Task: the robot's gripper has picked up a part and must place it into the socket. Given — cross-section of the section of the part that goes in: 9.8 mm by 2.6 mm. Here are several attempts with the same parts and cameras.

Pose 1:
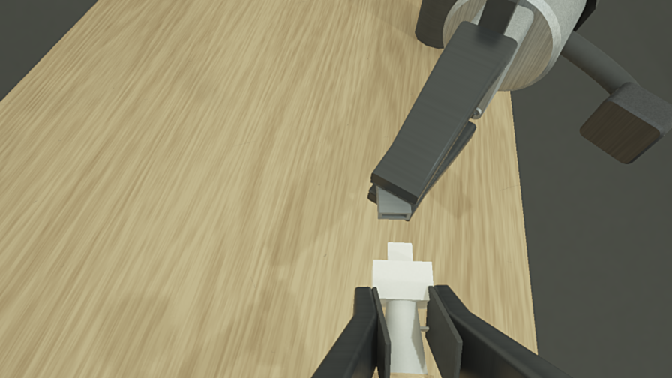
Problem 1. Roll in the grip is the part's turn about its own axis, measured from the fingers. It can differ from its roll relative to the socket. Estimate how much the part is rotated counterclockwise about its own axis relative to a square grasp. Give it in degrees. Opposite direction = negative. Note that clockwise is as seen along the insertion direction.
3
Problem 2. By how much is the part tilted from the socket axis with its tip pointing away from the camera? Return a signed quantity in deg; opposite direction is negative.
-2
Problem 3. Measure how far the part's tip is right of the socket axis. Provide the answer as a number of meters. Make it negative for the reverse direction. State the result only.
0.0012
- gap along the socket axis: 0.0110 m

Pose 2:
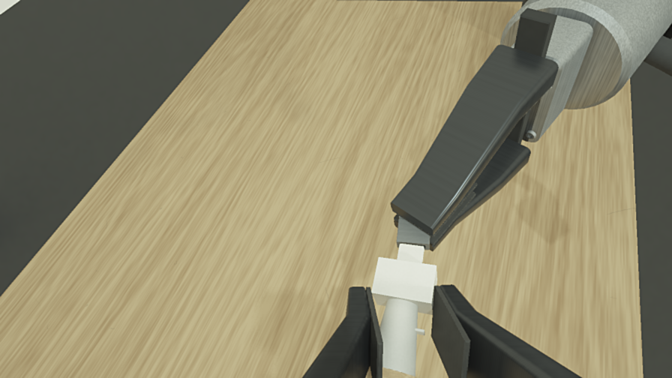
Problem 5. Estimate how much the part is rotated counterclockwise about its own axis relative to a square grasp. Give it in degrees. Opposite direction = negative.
15
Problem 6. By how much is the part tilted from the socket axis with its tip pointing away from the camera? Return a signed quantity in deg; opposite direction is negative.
0
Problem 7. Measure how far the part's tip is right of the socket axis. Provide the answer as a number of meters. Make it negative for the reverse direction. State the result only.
-0.0003
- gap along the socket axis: 0.0016 m

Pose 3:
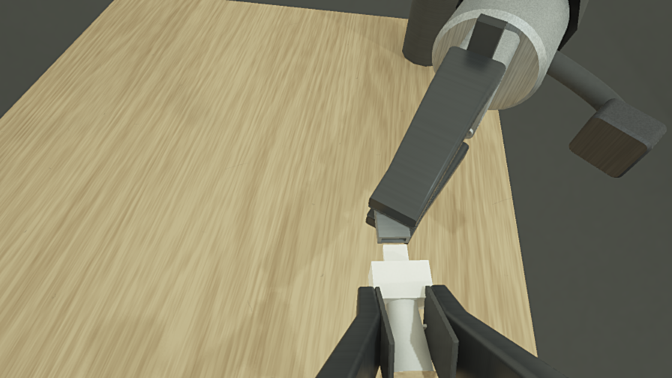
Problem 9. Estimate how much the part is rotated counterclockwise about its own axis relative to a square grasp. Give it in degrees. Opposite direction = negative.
0
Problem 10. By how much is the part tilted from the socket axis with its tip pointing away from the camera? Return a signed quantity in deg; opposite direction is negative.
0
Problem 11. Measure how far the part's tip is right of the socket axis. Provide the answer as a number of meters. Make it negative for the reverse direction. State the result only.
0.0000
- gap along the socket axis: 0.0027 m

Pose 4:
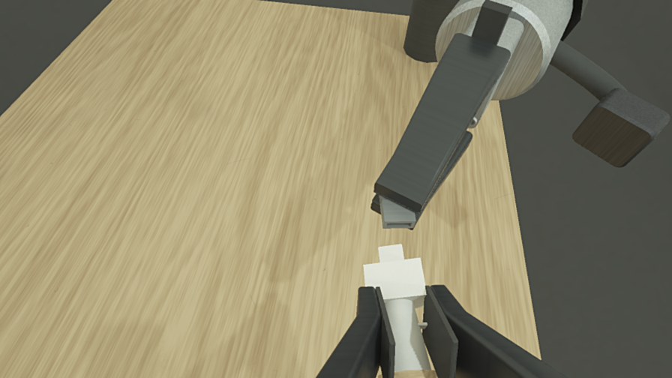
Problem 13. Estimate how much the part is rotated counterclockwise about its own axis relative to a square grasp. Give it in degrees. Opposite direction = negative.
13
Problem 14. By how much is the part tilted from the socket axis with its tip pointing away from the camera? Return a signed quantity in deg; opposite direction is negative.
1
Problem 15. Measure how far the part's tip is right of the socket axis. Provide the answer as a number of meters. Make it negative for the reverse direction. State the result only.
-0.0048
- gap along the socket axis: 0.0083 m

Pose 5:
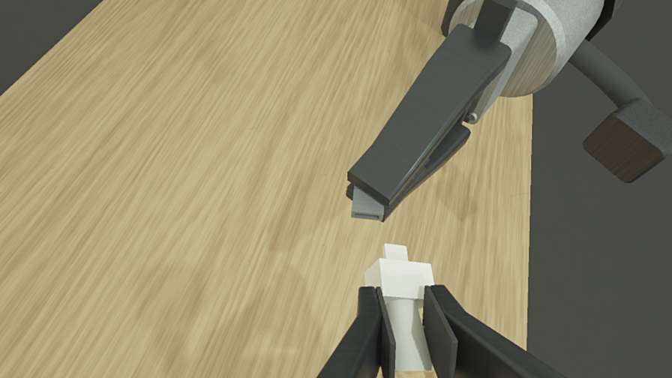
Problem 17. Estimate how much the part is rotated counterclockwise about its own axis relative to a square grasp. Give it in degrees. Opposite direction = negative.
-18
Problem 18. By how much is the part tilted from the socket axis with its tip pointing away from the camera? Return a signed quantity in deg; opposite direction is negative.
3
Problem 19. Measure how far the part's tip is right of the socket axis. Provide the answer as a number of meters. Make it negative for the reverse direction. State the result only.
0.0121
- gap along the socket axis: 0.0102 m

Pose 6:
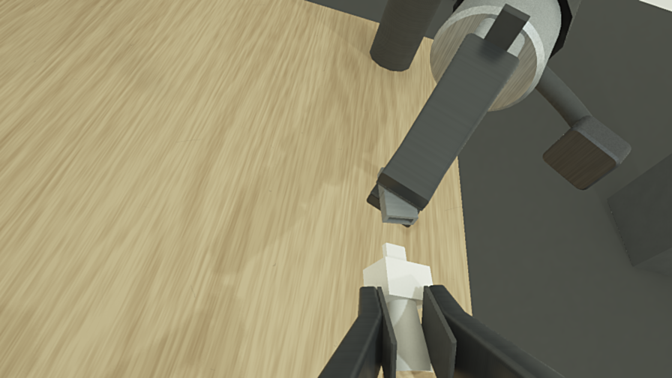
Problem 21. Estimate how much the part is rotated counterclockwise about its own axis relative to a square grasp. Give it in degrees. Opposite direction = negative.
-30
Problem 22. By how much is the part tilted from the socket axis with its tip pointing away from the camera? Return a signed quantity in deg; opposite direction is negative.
0
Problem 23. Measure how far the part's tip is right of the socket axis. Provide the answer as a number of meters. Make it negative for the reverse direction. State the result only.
-0.0041
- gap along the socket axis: 0.0056 m

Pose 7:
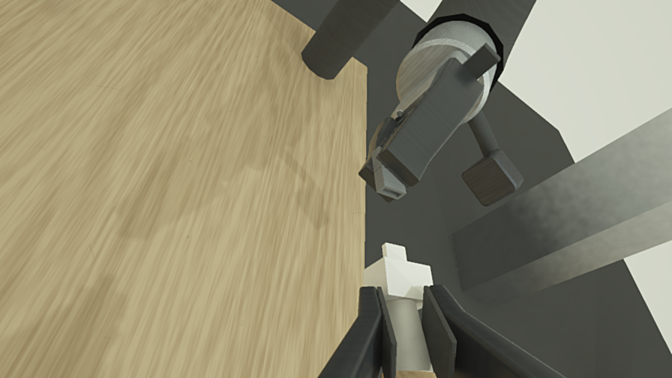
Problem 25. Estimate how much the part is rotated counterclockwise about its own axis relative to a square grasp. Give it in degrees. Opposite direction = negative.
-28
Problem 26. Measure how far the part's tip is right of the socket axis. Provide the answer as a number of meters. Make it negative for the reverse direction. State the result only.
-0.0027
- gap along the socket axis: 0.0286 m
